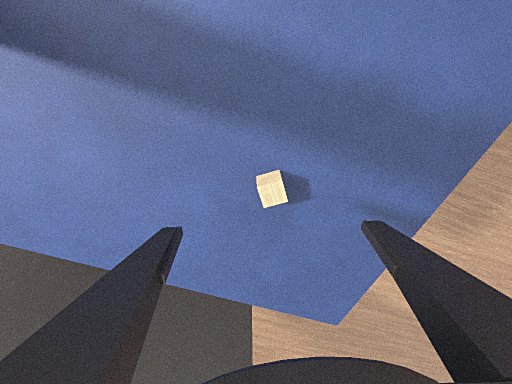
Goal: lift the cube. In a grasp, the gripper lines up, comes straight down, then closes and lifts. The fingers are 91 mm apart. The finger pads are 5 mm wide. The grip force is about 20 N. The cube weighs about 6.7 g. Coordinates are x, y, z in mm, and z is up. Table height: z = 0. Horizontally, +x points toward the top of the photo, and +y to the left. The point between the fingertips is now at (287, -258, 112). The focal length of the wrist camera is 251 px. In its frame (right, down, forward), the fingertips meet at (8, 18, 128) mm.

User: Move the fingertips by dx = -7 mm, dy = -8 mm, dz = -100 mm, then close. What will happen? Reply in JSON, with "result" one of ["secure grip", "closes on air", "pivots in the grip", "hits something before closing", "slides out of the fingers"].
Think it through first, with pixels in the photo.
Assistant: Open fingertips: (219, 168) and (323, 165)
Their height above the table: 12 mm
Way in: clear.
Between the pads: nothing. They close 6 mm to the side of it.
Answer: {"result": "closes on air"}

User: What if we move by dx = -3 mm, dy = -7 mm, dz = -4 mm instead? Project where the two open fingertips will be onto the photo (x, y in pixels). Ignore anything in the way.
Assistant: (199, 229) and (369, 224)

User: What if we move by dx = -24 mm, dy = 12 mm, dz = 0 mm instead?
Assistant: (167, 266) and (331, 260)
